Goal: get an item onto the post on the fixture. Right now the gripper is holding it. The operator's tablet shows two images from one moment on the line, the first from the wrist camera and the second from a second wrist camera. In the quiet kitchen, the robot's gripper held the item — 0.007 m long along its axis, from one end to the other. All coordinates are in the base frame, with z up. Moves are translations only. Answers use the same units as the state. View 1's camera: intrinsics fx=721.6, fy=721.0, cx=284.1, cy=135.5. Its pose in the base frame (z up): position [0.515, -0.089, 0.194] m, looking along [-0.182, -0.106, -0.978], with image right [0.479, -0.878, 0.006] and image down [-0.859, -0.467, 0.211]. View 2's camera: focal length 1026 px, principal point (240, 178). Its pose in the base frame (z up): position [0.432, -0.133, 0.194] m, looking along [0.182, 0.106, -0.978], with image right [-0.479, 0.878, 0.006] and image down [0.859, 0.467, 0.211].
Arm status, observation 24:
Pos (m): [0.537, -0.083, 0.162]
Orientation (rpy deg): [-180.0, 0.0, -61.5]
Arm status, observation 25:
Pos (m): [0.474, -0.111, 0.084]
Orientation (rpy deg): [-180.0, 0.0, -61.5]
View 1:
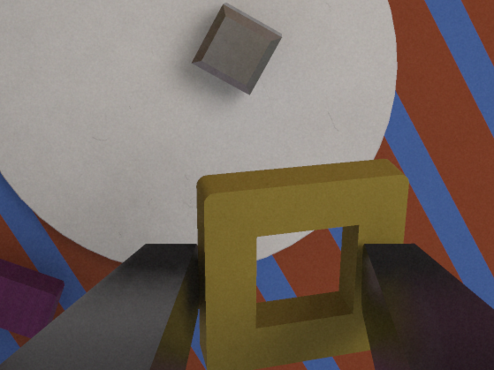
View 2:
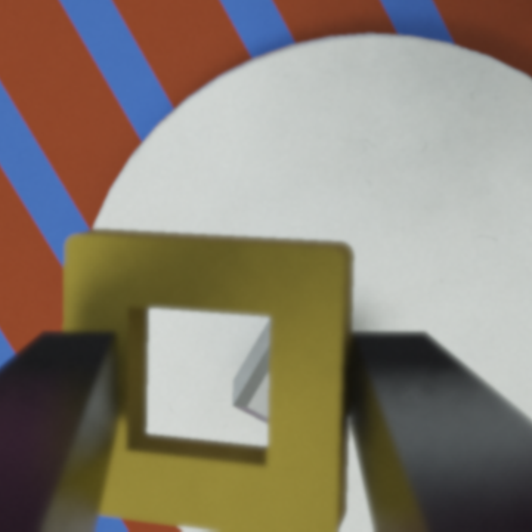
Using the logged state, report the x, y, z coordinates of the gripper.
[0.474, -0.111, 0.084]
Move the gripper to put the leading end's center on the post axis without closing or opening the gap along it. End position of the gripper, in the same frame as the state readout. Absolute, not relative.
[0.493, -0.086, 0.084]
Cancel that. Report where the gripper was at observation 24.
[0.537, -0.083, 0.162]
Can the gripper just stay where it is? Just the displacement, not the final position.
[0.000, 0.000, 0.000]
